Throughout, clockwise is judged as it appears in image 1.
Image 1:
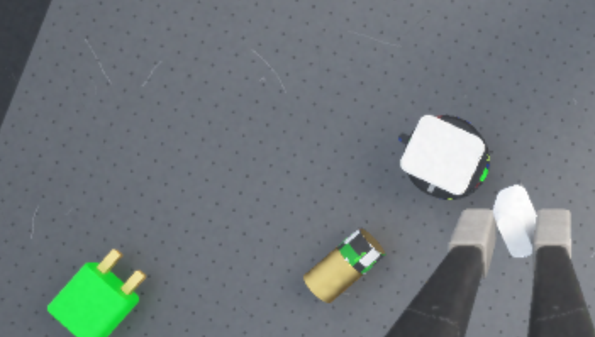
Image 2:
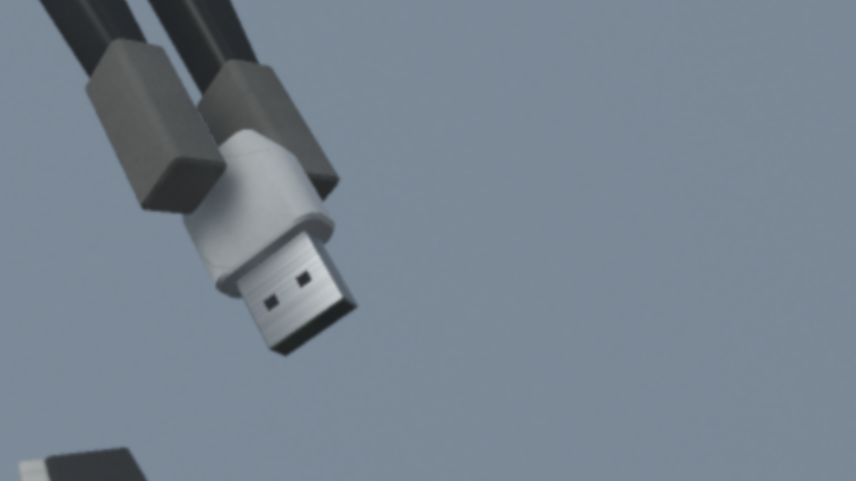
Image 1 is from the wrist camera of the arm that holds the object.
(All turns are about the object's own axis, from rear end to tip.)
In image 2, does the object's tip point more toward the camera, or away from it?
toward

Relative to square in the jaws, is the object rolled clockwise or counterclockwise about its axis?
counterclockwise
